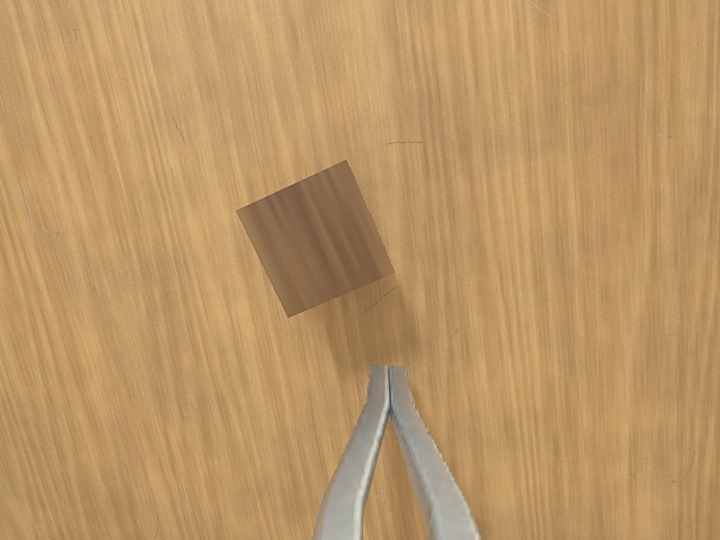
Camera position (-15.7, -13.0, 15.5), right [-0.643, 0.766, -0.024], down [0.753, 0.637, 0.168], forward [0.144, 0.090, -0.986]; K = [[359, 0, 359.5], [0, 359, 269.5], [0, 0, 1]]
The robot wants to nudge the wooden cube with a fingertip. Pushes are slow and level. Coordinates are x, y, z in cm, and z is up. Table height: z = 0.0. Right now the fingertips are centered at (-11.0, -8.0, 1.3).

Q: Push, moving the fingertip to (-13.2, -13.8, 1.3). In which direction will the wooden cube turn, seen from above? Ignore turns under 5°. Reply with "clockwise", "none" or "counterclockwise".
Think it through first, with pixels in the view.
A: The push goes from (388, 373) to (312, 244).
In the view, it goes mostly up.
The center of mass is at (323, 237).
The push's line passes left of the center of mass.
Pushing up, left of the center of mass, turns it clockwise.
Answer: clockwise

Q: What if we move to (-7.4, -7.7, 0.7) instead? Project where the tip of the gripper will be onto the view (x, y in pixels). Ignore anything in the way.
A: (339, 428)

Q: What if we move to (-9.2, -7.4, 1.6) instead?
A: (371, 416)

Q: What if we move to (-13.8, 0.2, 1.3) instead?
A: (576, 444)

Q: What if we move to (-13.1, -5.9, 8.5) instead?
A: (541, 512)
